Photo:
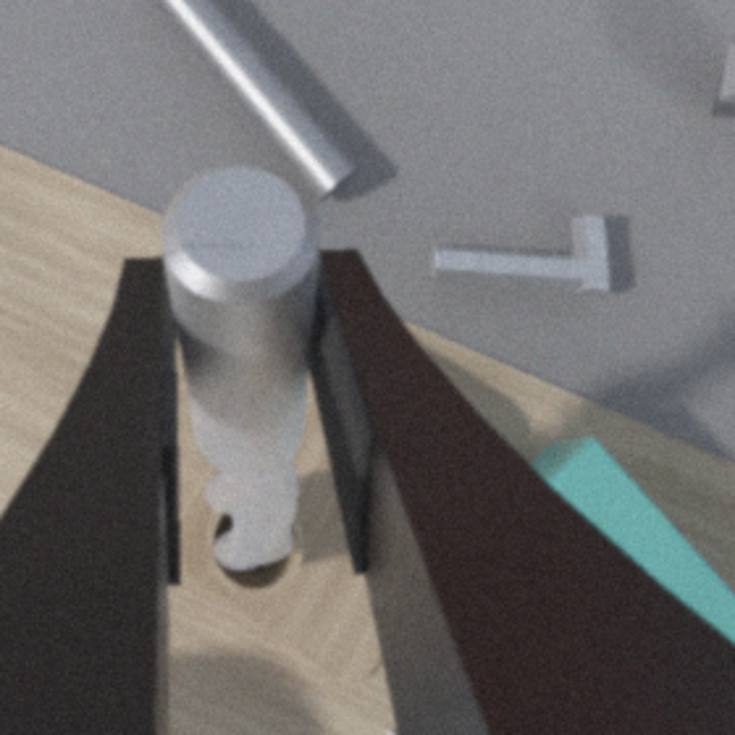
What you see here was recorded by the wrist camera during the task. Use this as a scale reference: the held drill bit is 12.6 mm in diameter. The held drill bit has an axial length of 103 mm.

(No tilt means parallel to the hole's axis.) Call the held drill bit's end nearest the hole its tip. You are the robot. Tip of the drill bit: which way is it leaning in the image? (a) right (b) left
a
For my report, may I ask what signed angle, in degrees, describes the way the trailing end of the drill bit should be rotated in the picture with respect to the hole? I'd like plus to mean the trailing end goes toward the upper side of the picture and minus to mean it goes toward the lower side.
-15°
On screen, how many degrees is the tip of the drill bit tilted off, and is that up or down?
15°, down
